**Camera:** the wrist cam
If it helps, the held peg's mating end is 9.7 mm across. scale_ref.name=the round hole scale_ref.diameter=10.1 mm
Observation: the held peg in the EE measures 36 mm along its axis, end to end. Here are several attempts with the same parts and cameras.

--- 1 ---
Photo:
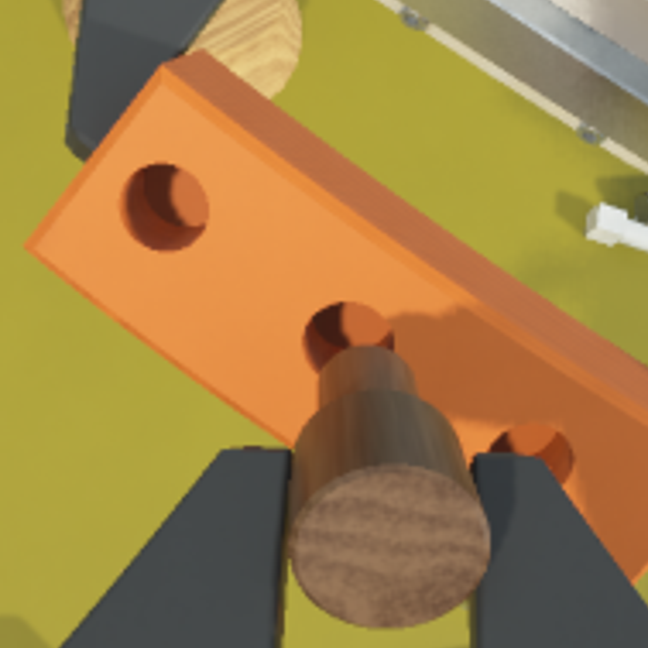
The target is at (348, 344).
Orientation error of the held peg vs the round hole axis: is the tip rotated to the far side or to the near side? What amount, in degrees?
0°

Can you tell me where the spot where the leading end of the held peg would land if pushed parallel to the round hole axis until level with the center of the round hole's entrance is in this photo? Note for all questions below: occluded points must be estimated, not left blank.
(368, 344)

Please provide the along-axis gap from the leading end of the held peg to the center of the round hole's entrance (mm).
13.1

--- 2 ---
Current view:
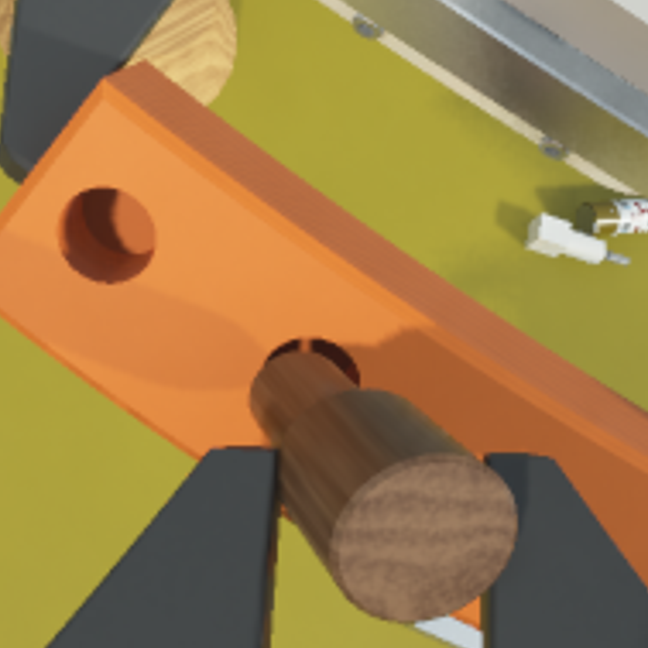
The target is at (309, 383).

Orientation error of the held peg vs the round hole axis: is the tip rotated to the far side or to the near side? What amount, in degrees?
2° to the far side

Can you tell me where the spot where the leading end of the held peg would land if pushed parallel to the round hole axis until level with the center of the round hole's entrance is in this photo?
(295, 382)

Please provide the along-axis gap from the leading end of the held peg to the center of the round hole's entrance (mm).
3.0

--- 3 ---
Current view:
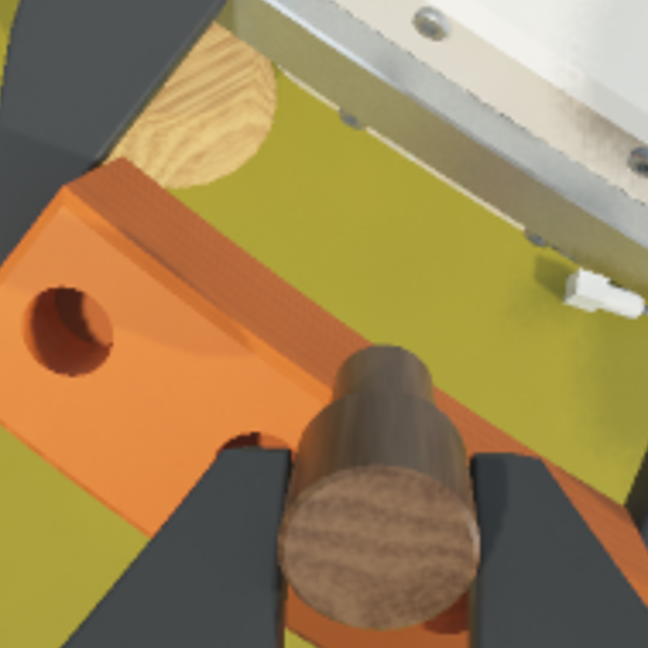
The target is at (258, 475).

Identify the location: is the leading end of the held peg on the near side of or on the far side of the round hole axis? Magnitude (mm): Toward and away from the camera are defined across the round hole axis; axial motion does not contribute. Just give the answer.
14.5 mm to the near side

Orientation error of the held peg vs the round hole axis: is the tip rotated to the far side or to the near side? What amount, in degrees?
2° to the near side

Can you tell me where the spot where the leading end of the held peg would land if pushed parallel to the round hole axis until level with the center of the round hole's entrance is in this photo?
(383, 370)

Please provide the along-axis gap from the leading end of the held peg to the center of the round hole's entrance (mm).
5.1

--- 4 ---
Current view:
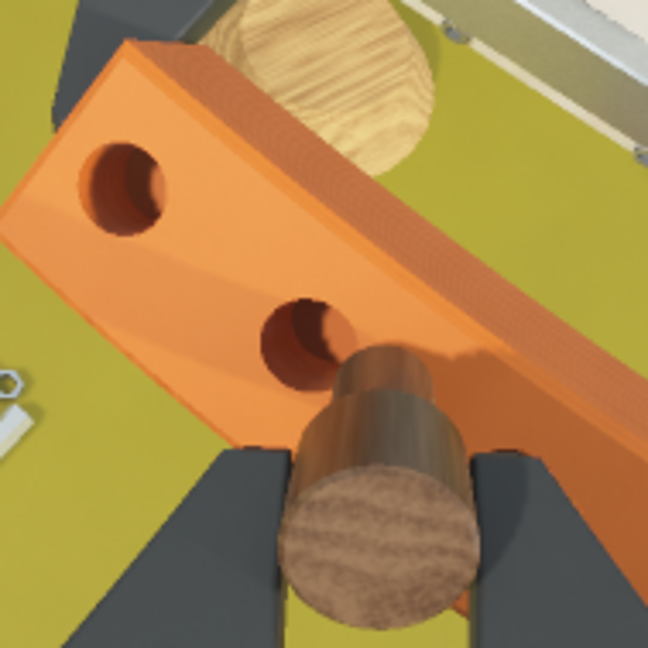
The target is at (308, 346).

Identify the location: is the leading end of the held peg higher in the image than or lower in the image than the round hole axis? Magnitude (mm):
3.5 mm lower

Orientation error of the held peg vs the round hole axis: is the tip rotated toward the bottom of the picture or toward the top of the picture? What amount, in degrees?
5° up

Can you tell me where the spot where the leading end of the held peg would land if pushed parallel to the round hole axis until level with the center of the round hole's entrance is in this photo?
(384, 383)

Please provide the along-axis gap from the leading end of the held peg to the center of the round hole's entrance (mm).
0.8

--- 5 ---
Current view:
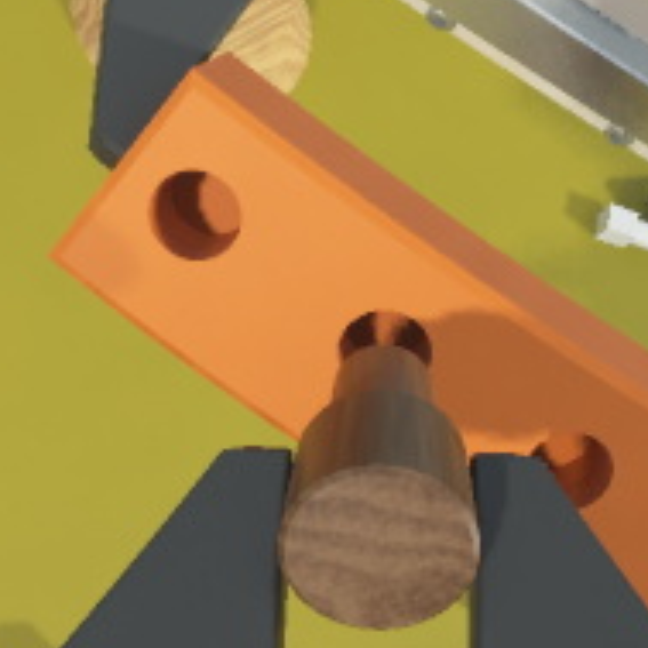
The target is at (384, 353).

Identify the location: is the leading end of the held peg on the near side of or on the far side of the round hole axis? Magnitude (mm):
0.0 mm

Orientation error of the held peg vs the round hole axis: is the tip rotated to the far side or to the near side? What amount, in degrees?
0°

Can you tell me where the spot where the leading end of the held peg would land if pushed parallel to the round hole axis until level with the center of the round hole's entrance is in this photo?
(384, 353)

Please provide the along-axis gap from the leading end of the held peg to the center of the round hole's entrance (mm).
9.9
